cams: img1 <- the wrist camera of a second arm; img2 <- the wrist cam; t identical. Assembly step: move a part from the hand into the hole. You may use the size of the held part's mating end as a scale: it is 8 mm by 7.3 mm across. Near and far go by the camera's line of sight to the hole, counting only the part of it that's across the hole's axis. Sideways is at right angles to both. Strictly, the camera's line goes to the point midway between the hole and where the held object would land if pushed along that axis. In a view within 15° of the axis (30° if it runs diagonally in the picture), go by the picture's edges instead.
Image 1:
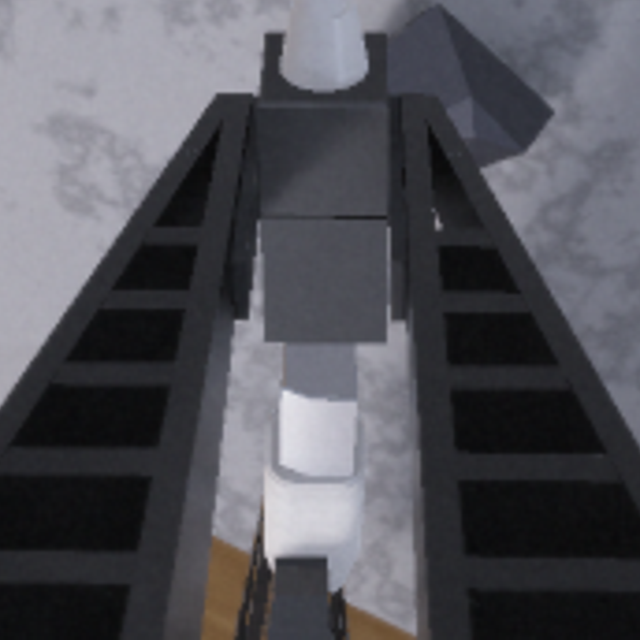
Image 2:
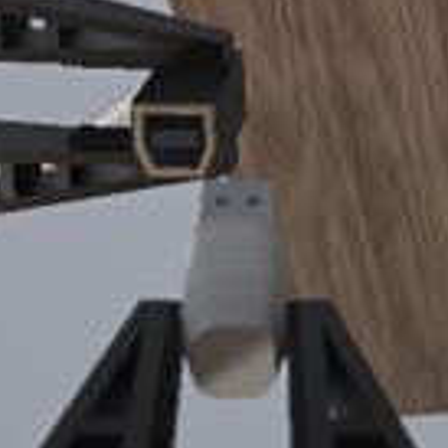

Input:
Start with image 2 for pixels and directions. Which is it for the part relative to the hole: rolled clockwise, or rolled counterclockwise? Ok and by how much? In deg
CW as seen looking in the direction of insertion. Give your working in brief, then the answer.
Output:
Across its leading end, its midline runs from (203, 208) to (273, 208)
Matched to the hole, that would run from (203, 209) to (273, 207)
So it's rolled about 2° clockwise
Final answer: Clockwise, 2°
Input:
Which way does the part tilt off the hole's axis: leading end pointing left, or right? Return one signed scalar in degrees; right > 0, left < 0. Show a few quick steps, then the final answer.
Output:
Leading end at (238, 208)
30 mm back along its center line: (233, 350)
If it were straight, that would be at (188, 336)
The difference has a component of 47.0 px right
At about 10.64 px/mm, that's 47.0 / 10.64 = 4.4 mm
Its tail end leans asin(4.4 / 30) = 8° that way, so its leading end points left
Final answer: -8
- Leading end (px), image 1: (319, 364)
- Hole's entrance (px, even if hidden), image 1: (326, 297)
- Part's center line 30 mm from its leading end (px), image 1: (310, 548)
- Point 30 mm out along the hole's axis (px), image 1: (329, 549)
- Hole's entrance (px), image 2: (174, 141)
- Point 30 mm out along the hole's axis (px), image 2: (117, 240)
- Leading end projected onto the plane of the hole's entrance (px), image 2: (261, 151)
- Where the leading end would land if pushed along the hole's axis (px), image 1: (317, 214)
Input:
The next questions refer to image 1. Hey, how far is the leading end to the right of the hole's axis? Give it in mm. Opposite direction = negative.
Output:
-0.7
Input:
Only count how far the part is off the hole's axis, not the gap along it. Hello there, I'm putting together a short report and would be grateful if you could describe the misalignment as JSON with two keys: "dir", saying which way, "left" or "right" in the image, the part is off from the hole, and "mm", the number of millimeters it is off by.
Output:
{"dir": "left", "mm": 0.7}
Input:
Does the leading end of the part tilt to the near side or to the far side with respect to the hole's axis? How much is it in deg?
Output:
Near side, 8°
